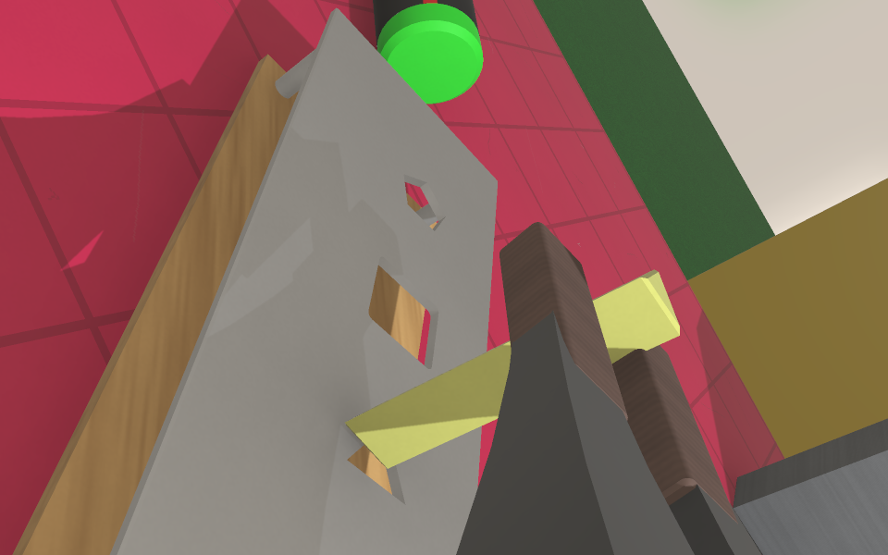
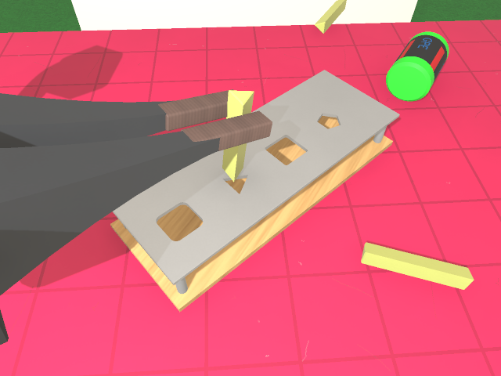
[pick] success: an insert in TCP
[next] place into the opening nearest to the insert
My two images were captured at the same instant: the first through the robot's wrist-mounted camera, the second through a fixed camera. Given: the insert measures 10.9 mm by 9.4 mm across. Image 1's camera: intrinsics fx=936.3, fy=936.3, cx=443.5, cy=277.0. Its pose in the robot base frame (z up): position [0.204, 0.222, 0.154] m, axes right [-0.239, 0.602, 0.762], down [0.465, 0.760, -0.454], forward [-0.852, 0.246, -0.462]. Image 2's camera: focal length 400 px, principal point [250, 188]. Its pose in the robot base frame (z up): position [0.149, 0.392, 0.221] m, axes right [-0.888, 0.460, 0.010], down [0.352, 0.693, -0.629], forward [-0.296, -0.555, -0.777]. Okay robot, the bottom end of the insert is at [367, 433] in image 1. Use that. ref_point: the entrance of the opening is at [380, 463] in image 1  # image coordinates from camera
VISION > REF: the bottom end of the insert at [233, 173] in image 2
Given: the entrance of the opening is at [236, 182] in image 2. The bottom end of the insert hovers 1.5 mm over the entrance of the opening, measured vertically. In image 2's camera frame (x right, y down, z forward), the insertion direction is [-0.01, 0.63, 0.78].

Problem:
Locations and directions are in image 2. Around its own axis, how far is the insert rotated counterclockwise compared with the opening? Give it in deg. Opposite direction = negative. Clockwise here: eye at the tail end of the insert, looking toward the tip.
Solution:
-7

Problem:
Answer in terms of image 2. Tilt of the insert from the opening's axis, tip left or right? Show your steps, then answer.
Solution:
Tip at [233, 173]
50 mm back along its center line: [241, 96]
If it were straight, that would be at [230, 94]
The difference has a component of 11.7 px right
At about 2.41 px/mm, that's 11.7 / 2.41 = 4.9 mm
Its tail end leans asin(4.9 / 50) = 6° that way, so its tip points left
Answer: Left

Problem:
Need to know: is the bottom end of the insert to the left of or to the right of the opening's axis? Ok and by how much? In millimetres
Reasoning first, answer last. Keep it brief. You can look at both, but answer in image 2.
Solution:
Tip at [233, 173], opening at [236, 182]
Gap along the axis ≈ 1.5 mm
Pushed straight in, it lands at [233, 175]
Its miss has a component of 3.4 px left
Scale that way ≈ 1.95 px/mm
Offset = 3.4 / 1.95 = 1.7 mm
Answer: 1.7 mm left

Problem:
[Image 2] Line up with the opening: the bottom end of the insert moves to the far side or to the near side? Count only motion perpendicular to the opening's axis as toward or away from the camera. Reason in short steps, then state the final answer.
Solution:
Image 2: tip at [233, 173], opening at [236, 182]
Image 1: tip at [367, 433], opening at [380, 463]
Let g be the gap along the axis, d the offset away from image 2's camera, and s the offset to the right in image 2
s ≈ -1.8 mm
In image 2 it looks 4.8 mm out along the axis: 0.64 g + 0.77 d + 0.01 s = 4.8
In image 1 it looks -5.0 mm across the axis (down is positive): -1.0 d - 0.02 s = -5.0
Solving: g = 1.5 mm, d = 5.0 mm
Answer: Near side

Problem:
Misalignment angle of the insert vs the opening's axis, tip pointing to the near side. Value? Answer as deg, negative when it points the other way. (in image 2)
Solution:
-1

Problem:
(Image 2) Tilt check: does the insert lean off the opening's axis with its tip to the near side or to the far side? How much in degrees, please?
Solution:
1° to the far side
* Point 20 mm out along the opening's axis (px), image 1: [479, 413]
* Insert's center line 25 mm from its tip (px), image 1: [501, 368]
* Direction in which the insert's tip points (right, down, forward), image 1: [-0.82, 0.44, 0.38]
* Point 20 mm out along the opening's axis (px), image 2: [236, 155]
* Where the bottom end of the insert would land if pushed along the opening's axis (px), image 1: [360, 437]
